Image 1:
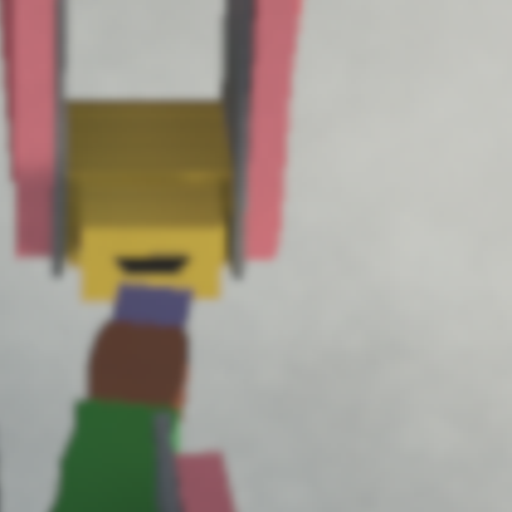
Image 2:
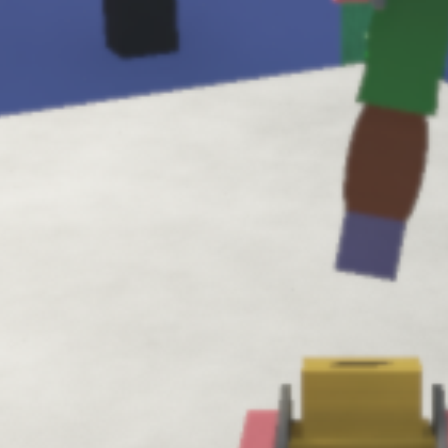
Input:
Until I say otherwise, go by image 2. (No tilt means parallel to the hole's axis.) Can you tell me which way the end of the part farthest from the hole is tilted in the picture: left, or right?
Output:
Right

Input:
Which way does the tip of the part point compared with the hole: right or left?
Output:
Left

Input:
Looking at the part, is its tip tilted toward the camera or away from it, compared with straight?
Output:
toward

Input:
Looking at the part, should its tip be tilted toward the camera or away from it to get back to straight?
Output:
away

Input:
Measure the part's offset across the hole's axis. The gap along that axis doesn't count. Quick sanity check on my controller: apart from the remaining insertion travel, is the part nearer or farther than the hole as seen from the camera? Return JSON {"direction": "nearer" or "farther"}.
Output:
{"direction": "nearer"}

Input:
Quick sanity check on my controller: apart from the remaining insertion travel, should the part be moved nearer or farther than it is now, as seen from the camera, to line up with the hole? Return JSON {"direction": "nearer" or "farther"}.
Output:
{"direction": "farther"}

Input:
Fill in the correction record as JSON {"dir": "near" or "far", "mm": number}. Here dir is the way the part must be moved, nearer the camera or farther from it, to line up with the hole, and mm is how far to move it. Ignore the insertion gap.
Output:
{"dir": "far", "mm": 5}
